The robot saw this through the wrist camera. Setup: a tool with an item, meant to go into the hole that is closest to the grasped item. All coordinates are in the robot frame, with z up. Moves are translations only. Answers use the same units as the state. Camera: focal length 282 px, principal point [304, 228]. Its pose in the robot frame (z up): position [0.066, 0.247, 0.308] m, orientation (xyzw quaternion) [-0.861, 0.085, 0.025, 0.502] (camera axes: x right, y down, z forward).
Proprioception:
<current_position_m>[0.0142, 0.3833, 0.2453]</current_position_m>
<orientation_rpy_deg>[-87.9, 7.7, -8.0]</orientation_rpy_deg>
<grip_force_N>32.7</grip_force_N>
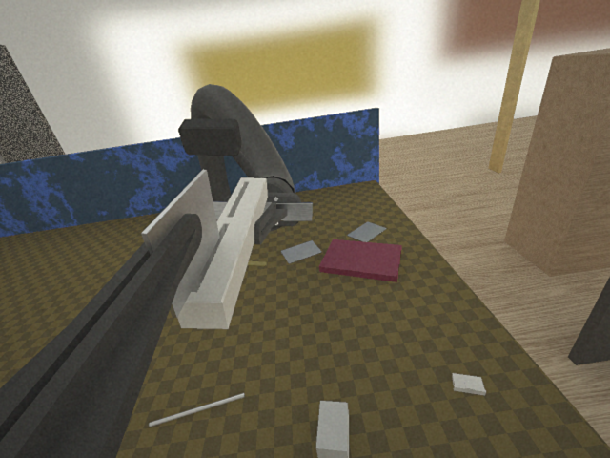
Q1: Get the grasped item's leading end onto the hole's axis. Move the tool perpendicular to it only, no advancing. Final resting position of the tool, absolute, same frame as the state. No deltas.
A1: [0.0180, 0.4020, 0.2459]
